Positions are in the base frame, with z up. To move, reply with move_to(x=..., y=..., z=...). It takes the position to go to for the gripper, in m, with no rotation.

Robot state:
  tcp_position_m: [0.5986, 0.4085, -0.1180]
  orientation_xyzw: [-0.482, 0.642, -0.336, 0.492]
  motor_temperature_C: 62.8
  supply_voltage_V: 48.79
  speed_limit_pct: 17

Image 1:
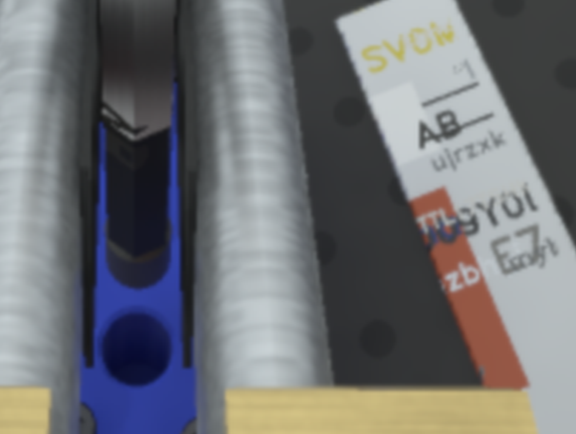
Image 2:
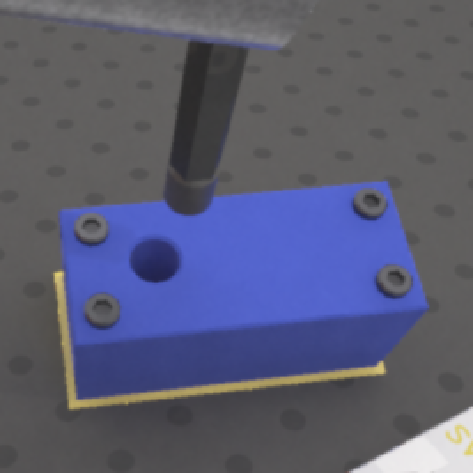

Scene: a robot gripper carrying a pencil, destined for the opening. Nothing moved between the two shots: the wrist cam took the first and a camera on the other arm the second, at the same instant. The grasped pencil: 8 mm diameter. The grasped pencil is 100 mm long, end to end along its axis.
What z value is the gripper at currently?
-0.1180 m
